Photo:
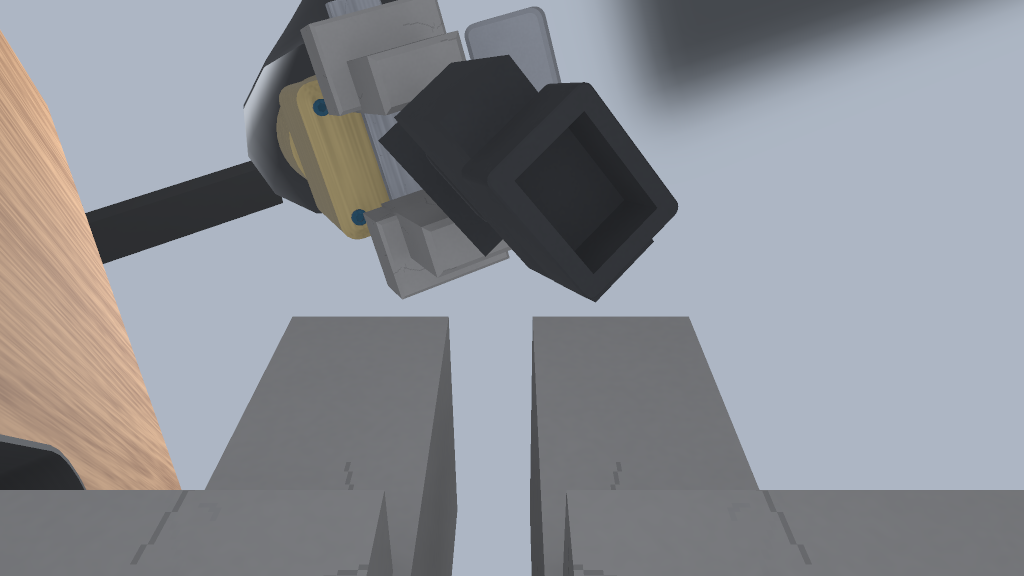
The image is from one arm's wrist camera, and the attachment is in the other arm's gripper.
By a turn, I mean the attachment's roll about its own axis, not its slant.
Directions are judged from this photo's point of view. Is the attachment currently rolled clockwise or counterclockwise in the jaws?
counterclockwise
